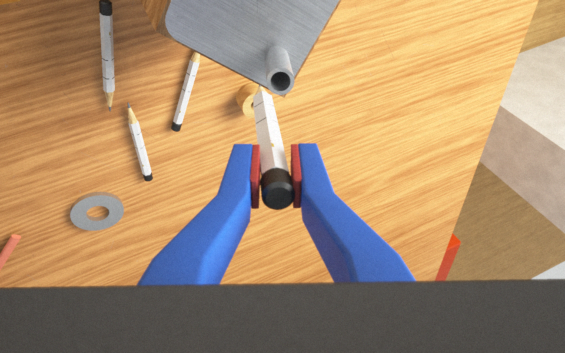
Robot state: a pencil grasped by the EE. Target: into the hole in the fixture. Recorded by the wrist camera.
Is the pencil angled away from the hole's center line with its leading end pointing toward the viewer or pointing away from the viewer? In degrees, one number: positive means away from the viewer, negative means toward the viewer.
1
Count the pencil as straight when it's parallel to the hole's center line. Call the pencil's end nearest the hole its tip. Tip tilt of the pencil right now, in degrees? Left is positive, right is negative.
+3°
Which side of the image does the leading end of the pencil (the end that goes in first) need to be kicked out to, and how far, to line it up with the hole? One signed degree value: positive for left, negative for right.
-3°
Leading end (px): x=259, y=85
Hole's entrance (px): x=280, y=81
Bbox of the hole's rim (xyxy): [270, 71, 290, 91]
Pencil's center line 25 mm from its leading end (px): x=263, y=106
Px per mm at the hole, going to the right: 2.2
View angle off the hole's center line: 19°
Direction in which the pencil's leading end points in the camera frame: [-0.10, -0.50, 0.86]
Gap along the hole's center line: 4.1 mm
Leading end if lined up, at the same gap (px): x=281, y=84
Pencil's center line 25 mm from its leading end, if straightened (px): x=260, y=107
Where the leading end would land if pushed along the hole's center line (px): x=259, y=82
